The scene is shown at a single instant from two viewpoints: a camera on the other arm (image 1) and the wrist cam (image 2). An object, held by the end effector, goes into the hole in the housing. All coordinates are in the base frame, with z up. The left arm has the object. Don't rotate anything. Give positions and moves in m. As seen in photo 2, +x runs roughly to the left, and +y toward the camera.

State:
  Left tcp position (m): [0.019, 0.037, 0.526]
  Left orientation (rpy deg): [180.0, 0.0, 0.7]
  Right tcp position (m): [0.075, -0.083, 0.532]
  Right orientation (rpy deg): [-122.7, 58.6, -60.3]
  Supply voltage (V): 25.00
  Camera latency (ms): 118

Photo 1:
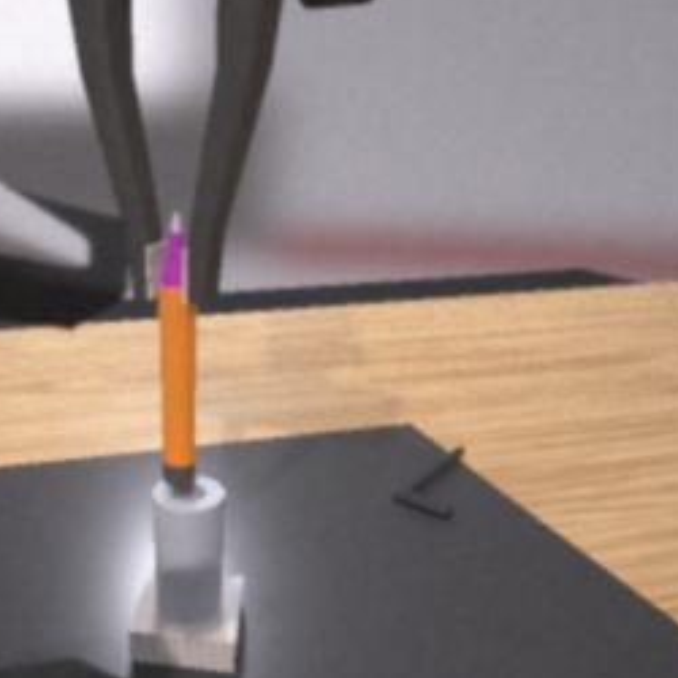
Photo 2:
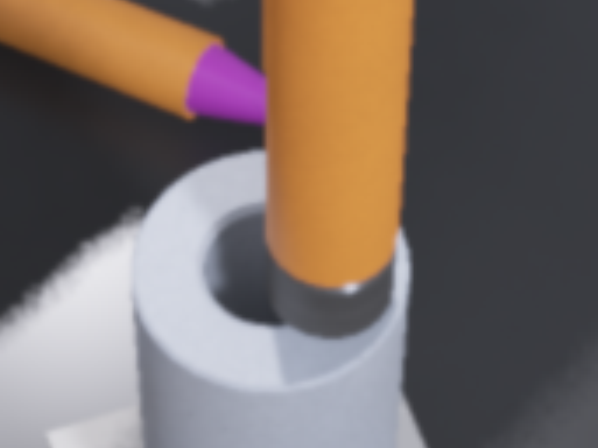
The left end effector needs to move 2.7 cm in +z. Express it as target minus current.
[0.000, 0.000, 0.027]
